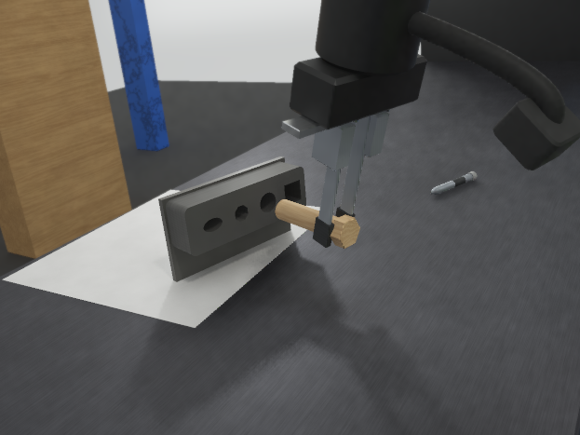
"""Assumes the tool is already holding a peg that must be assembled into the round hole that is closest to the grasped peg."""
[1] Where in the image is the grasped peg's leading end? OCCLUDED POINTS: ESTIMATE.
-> [282, 209]
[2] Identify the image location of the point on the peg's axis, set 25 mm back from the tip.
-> [302, 216]
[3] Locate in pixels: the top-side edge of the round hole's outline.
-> [271, 192]
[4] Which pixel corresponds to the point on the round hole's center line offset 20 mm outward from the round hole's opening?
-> [282, 207]
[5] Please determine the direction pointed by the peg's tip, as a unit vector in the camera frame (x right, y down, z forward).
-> [-0.69, -0.26, 0.67]
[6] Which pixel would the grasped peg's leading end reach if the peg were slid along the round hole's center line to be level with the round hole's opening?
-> [266, 203]
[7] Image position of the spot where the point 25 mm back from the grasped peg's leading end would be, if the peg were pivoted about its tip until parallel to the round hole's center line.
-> [302, 215]
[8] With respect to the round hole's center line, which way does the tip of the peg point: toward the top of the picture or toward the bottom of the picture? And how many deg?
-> 1.2 degrees up
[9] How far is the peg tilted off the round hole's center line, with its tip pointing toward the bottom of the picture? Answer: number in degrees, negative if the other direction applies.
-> -1.2
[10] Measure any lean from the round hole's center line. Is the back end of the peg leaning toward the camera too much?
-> No
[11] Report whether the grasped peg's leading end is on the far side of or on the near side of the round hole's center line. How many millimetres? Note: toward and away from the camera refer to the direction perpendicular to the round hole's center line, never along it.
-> 1.7 mm to the near side
